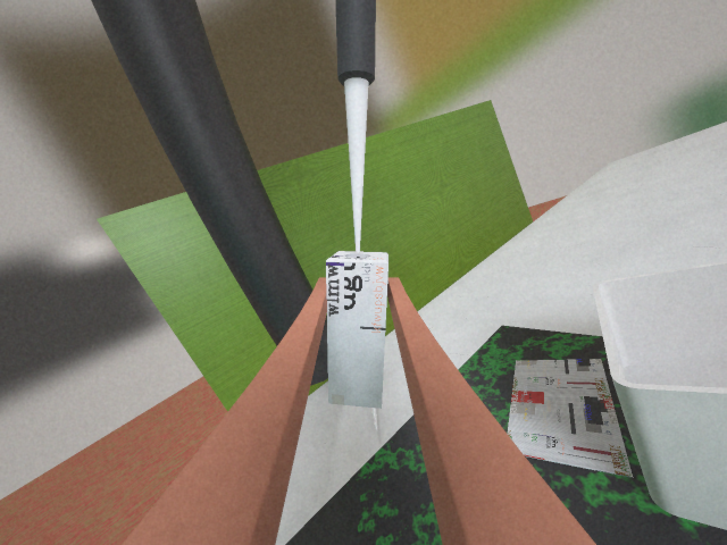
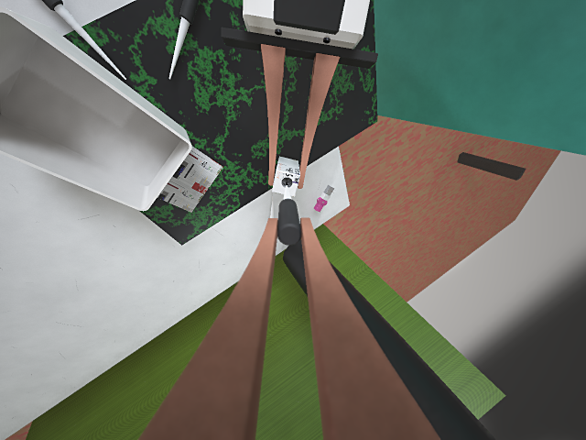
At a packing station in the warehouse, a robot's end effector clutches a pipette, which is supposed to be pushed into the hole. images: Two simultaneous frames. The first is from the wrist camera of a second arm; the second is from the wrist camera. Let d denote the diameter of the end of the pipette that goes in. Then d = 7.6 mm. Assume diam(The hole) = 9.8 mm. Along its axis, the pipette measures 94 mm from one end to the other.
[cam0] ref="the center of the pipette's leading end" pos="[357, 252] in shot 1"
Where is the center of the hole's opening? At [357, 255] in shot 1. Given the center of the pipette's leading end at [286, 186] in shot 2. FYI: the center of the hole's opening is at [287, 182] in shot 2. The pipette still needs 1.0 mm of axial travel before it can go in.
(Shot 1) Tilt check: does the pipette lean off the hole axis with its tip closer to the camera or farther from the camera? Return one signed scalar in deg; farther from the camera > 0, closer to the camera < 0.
5
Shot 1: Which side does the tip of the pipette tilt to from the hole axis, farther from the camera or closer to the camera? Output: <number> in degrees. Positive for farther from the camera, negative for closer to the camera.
5
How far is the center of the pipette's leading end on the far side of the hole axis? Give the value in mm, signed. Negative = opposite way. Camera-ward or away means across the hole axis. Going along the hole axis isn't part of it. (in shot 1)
2.9
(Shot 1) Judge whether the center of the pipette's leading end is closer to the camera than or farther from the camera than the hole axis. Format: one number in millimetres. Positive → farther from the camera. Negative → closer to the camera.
2.9
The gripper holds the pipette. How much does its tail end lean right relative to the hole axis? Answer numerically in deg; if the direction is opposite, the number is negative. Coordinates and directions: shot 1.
-1
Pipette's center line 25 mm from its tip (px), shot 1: [357, 182]
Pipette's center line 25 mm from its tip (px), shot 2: [287, 194]
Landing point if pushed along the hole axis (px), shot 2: [286, 185]
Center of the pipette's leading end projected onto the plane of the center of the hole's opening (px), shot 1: [357, 254]
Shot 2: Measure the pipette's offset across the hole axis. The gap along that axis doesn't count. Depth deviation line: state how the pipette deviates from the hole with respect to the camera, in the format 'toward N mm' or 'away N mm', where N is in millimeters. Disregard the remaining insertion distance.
away 2.9 mm
